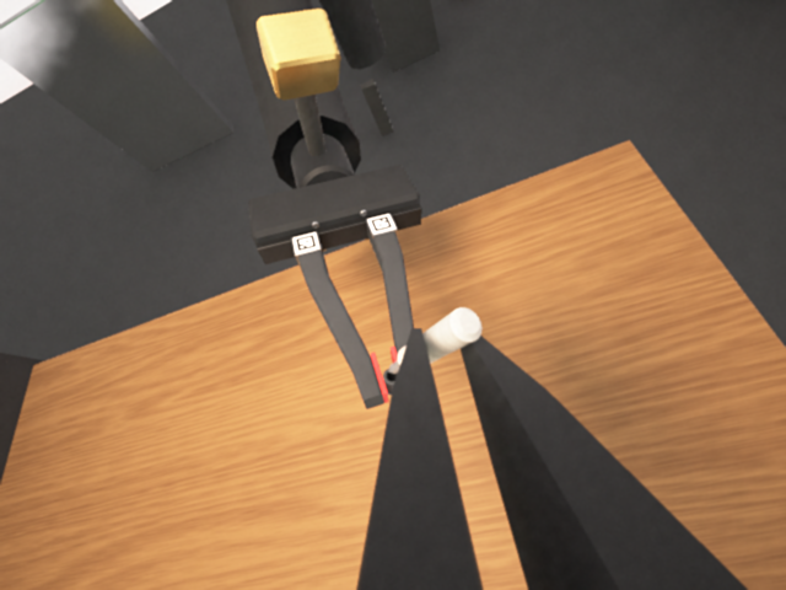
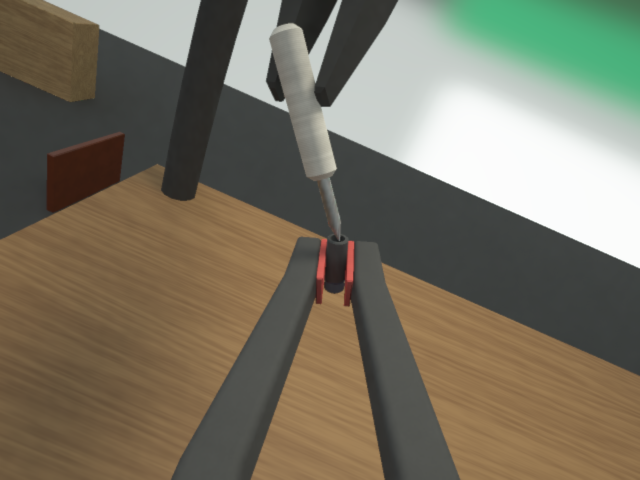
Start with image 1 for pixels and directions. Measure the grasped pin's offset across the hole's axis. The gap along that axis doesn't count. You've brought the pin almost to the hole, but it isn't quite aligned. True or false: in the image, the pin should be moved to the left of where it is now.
False

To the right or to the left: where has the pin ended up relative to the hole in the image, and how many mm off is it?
To the left, 1.1 mm

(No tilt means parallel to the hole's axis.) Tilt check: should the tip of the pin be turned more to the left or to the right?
right

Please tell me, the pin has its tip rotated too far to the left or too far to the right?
Too far to the left.

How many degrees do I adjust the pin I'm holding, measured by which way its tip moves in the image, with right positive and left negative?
20°

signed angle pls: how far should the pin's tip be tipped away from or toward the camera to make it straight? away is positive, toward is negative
-6°

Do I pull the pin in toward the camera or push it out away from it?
Pull it in toward the camera, 2.1 mm.

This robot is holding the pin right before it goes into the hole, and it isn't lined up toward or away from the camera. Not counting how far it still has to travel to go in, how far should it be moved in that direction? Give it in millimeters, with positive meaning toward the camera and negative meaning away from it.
+2.1 mm
